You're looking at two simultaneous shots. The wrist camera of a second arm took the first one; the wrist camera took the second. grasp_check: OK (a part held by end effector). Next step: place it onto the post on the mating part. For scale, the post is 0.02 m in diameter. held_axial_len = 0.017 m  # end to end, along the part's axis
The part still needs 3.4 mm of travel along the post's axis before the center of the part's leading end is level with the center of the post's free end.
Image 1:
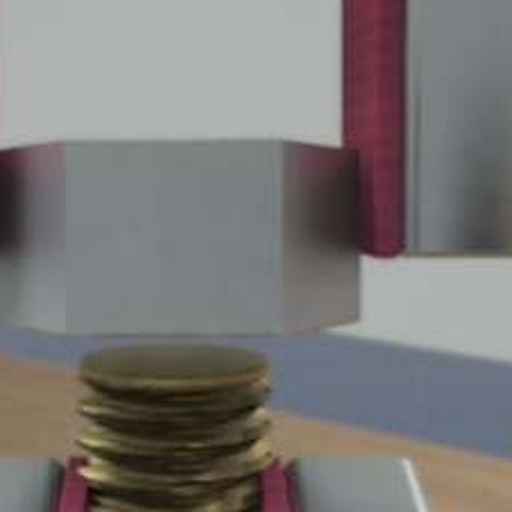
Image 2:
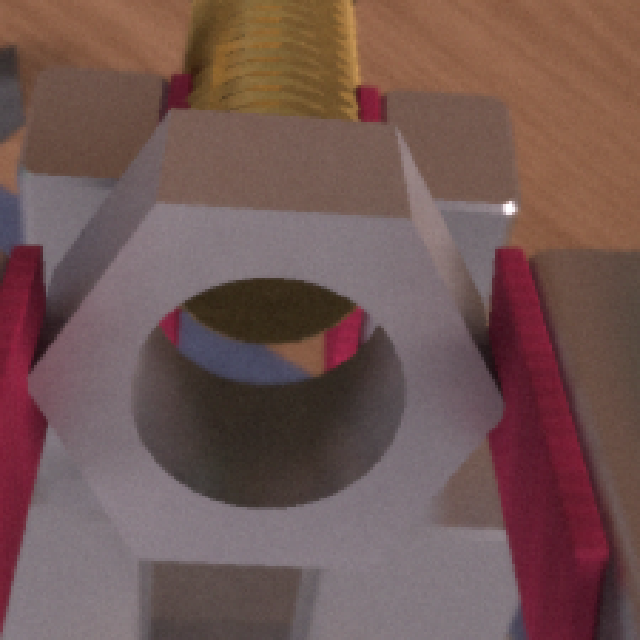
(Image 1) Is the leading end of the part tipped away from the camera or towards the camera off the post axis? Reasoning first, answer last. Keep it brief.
If it were straight, the part would be seen about 82° from end-on
It's seen about 85° from end-on
Its back end leans 85 - 82 = 3° away from the camera, so its leading end points towards the camera
Final answer: Towards
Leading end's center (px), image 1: (174, 323)
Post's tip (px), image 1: (174, 357)
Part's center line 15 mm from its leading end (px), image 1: (173, 171)
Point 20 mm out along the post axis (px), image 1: (174, 154)
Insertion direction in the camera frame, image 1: [0.00, 1.00, 0.07]
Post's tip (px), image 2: (269, 260)
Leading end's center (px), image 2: (269, 282)
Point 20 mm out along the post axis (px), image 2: (267, 403)
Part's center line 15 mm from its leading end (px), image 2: (268, 381)
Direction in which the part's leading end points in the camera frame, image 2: [-0.03, -0.37, 0.93]
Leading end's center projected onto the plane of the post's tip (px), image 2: (269, 260)
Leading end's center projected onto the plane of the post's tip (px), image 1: (174, 357)
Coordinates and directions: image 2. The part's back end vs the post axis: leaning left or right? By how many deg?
0°
